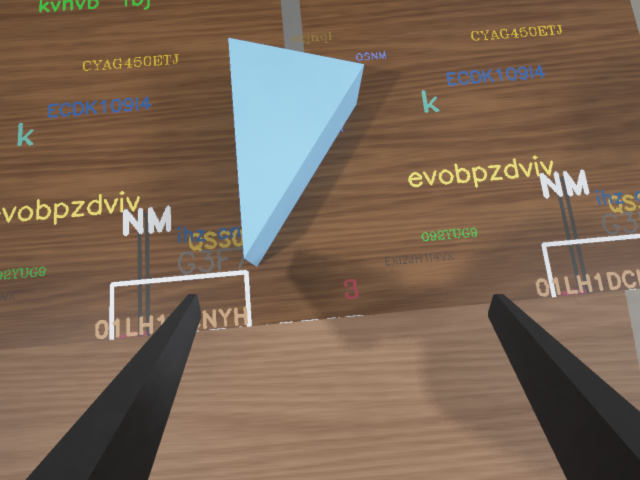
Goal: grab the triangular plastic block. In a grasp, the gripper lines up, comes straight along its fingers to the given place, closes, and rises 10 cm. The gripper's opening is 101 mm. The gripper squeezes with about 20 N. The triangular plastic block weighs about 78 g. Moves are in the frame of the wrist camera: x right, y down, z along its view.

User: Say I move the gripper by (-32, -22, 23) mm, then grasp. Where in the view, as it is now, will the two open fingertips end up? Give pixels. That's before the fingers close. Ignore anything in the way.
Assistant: (139, 241) and (387, 241)

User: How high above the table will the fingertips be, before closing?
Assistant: 25 mm

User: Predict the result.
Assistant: It's held firmly, and lifts cleanly.
